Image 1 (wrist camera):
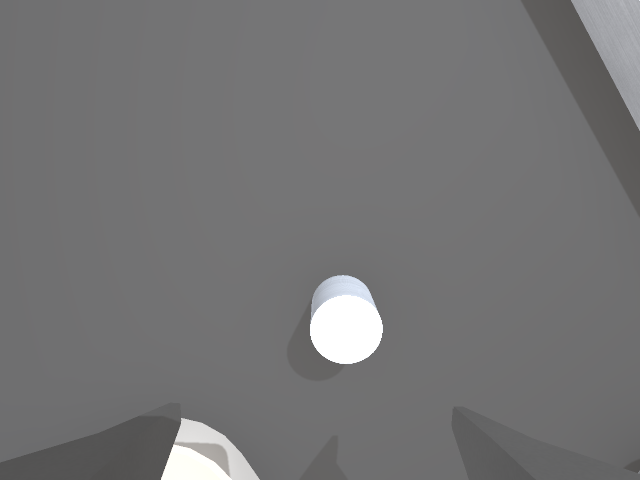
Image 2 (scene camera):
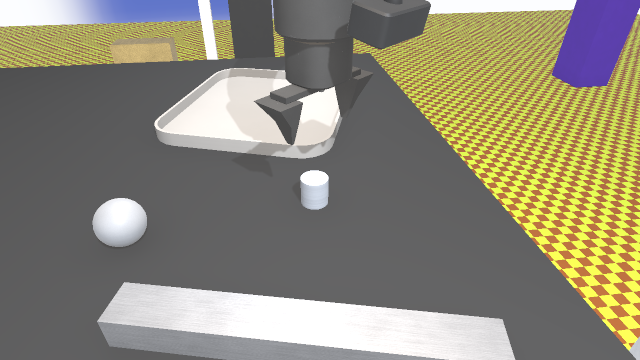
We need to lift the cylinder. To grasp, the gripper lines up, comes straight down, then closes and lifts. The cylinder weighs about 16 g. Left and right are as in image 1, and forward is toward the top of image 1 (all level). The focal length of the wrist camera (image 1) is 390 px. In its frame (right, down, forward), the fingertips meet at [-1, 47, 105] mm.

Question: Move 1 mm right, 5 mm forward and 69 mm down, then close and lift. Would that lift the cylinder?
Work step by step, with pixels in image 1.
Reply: Open fingertips: [238, 306] and [404, 308]
Their height above the table: 8 mm
Way in: clear.
The fingers overlap it by 21 mm from their tips.
Width at the pads: 27 mm
Once gripped, the pads press on it head-on.
Weight: about 16 g
Center of mass: [344, 316], 1 mm horizontally from the middle of where it's gripped
The pads can hold that.
Answer: Yes
